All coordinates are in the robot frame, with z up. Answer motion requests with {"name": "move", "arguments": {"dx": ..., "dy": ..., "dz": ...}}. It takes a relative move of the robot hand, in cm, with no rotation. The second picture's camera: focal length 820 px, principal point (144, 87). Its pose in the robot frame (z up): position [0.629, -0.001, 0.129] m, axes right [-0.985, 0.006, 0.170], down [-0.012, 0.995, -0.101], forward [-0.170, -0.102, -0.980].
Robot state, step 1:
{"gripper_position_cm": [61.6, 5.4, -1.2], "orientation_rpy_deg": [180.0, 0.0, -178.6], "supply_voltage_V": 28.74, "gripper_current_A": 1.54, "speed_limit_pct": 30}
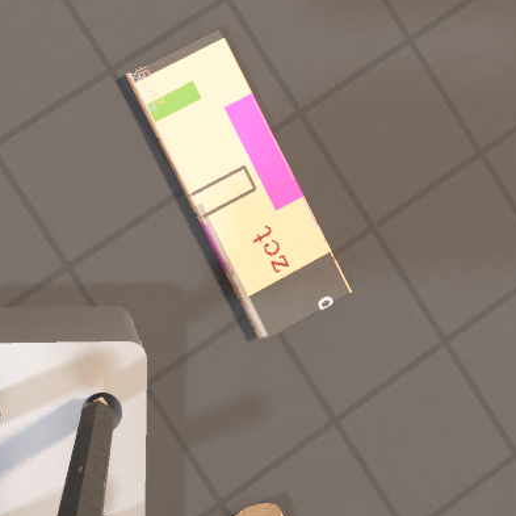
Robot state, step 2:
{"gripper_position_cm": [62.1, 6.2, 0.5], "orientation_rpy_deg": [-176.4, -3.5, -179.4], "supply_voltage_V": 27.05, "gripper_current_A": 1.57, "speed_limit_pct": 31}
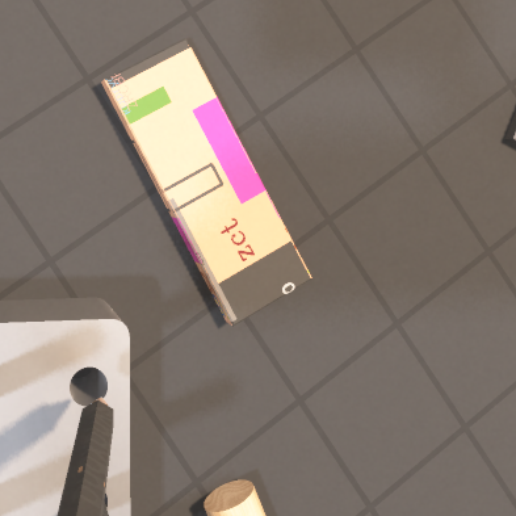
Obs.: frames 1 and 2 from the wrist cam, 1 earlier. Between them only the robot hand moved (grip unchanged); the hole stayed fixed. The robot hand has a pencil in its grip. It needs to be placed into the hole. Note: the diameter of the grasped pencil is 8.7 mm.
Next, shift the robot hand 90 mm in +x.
{"name": "move", "arguments": {"dx": 9.0, "dy": 0.0, "dz": 0.0}}
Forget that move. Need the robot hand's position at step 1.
[61.6, 5.4, -1.2]
